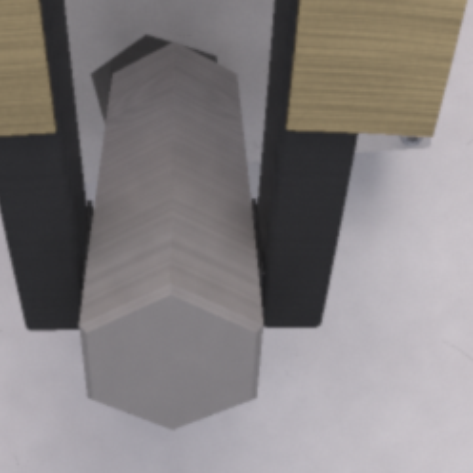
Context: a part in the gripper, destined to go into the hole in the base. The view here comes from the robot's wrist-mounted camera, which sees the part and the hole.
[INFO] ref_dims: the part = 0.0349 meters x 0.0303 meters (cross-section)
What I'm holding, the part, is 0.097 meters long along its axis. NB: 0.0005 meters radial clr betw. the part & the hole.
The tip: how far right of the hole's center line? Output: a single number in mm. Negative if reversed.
3.9
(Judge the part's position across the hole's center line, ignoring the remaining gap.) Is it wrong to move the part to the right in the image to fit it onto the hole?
Yes
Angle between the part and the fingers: 80.7°
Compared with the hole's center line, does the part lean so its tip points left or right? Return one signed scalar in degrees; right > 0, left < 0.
0.7
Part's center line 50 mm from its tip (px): (173, 210)
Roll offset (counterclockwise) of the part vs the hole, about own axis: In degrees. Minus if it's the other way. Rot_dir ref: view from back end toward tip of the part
-8.9
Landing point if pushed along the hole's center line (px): (175, 96)
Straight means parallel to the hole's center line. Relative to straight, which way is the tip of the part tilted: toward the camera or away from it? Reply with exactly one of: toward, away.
away
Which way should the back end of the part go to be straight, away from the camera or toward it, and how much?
Away from the camera, 7.8 degrees.
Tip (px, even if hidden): (175, 101)
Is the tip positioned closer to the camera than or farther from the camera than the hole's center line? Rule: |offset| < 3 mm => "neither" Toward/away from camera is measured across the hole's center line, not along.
neither
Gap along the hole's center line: 2.3 mm
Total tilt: 7.8°
